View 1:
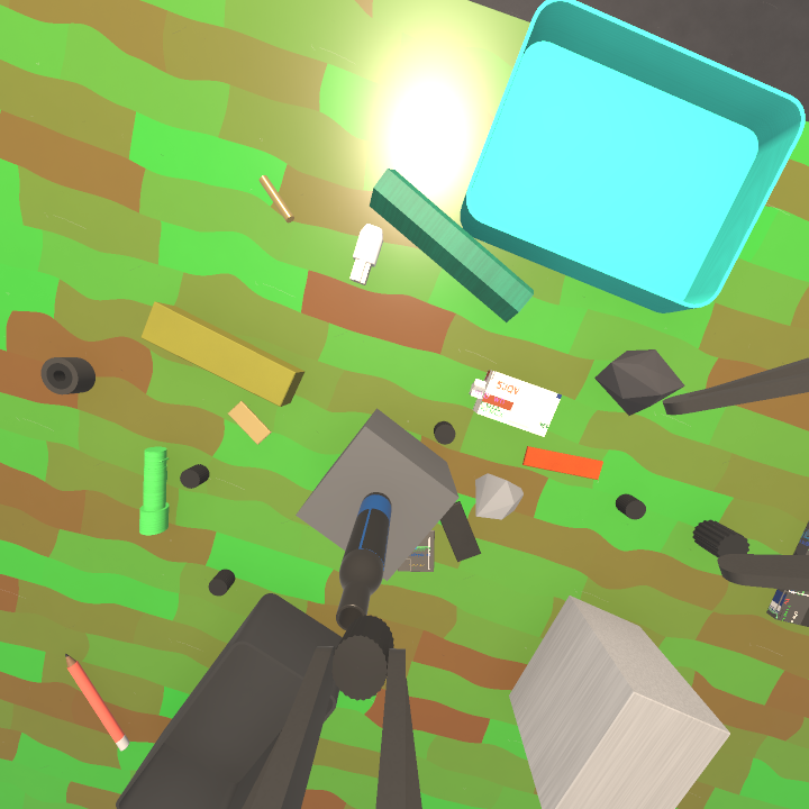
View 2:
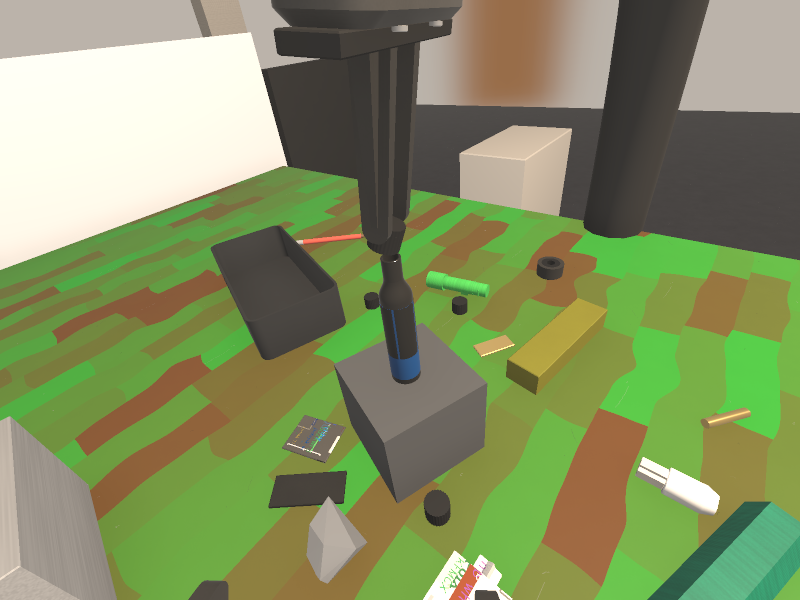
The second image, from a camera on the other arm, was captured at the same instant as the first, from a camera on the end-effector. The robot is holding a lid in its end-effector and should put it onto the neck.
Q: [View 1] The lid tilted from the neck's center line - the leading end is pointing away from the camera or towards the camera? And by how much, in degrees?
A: away, 17.7°
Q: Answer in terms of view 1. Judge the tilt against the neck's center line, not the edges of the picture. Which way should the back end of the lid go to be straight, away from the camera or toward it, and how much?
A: Away from the camera, 17.7 degrees.
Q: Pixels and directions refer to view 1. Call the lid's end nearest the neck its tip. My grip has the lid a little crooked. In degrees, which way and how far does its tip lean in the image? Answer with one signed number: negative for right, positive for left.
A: -8.9°
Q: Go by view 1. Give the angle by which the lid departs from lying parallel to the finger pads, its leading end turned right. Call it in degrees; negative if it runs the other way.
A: 5.9
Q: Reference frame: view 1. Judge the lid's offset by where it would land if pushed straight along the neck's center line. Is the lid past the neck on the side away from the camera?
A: No
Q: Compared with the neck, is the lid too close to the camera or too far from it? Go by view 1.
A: Too close
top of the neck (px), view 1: (350, 618)
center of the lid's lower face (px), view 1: (369, 642)
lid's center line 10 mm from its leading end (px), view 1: (361, 661)
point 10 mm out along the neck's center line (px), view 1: (345, 643)
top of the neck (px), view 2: (390, 256)
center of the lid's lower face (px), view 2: (383, 246)
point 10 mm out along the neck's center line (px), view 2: (388, 239)
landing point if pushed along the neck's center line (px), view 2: (386, 264)
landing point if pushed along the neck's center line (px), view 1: (372, 616)
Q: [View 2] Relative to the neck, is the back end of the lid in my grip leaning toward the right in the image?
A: Yes
